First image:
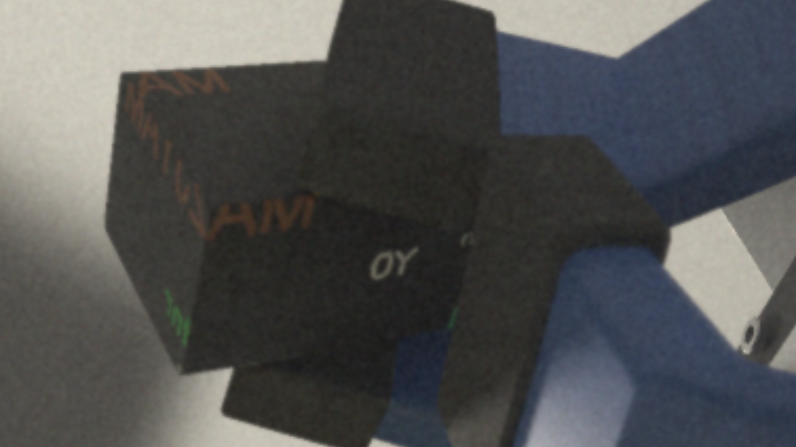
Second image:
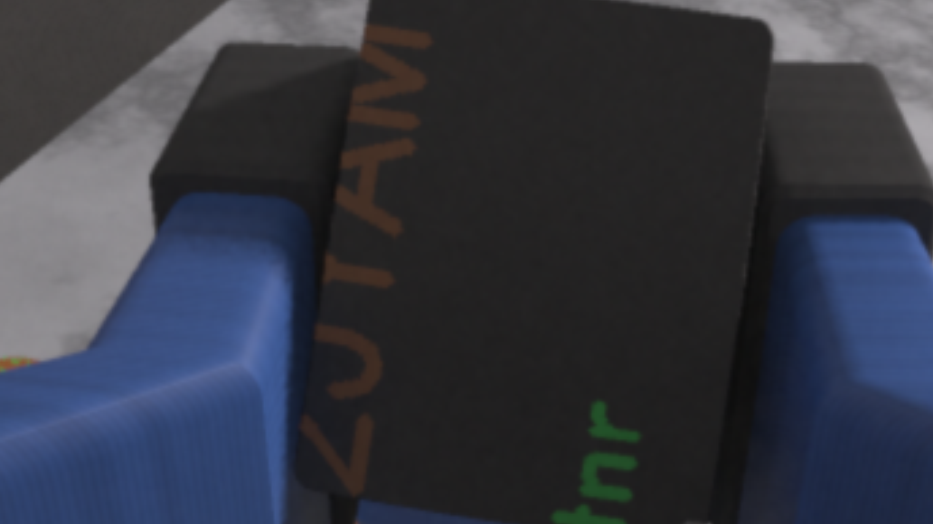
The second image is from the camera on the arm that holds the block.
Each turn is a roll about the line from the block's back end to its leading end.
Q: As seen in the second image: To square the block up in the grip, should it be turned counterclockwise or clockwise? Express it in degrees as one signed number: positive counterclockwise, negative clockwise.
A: +6.3
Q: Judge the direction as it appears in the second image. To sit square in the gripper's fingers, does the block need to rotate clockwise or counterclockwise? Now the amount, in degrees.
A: 6.3° counterclockwise
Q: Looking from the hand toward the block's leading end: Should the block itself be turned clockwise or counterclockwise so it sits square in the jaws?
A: Counterclockwise
